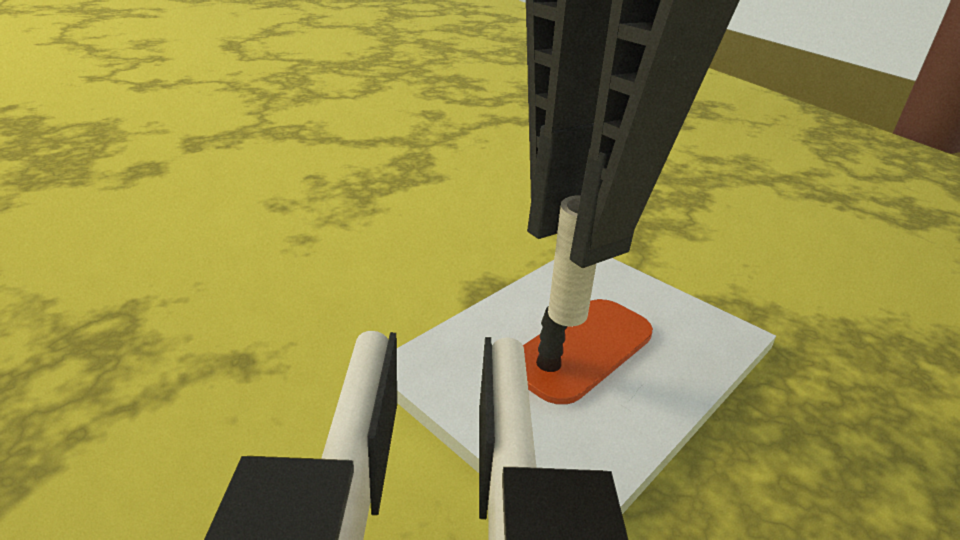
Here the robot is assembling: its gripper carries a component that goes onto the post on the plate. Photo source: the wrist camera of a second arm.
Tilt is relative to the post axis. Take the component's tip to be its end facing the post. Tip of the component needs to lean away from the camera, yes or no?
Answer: No
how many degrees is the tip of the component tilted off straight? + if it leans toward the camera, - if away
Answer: -3°
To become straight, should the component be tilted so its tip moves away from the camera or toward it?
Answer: It should be tilted so its tip moves toward the camera.
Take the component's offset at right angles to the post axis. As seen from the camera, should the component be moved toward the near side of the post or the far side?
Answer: far
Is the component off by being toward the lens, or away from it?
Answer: Toward the lens, 1 mm.
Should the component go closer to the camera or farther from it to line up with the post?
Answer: Farther
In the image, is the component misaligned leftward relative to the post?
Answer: No
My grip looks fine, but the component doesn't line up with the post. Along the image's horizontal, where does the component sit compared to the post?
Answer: To the right of it.
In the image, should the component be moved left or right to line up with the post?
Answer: Left
